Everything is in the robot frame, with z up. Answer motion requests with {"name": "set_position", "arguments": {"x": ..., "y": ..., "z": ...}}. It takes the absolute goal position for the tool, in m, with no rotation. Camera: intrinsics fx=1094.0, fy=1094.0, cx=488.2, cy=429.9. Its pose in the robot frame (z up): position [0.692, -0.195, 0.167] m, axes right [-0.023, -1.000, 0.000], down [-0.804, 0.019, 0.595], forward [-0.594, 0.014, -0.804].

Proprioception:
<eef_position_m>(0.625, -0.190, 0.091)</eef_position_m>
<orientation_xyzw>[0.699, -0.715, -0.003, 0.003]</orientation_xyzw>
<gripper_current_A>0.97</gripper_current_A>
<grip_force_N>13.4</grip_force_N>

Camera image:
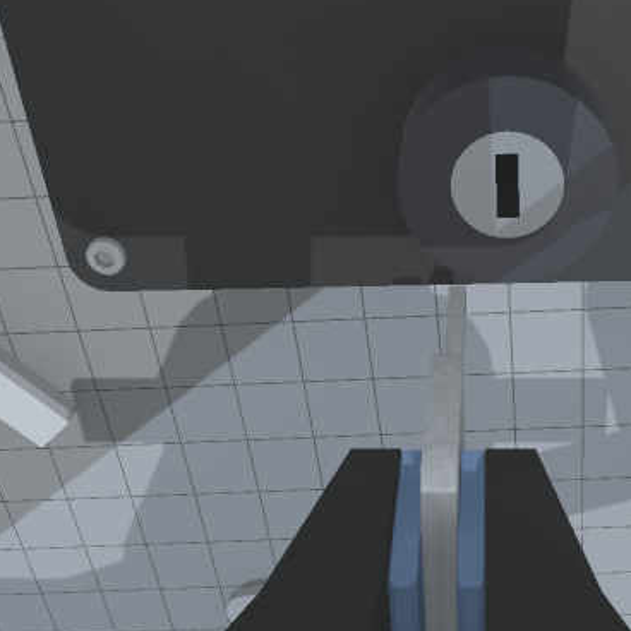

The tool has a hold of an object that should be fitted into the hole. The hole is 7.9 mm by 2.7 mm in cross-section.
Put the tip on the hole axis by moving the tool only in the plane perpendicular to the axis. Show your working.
Now at (0.625, -0.190, 0.091)
Move by (0.014, -0.006, 0.000)
x: 0.625 + 0.014 = 0.639
y: -0.190 - 0.006 = -0.196
z: 0.091 + 0.000 = 0.091
=> {"name": "set_position", "arguments": {"x": 0.639, "y": -0.196, "z": 0.091}}

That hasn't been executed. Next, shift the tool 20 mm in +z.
{"name": "set_position", "arguments": {"x": 0.625, "y": -0.190, "z": 0.111}}
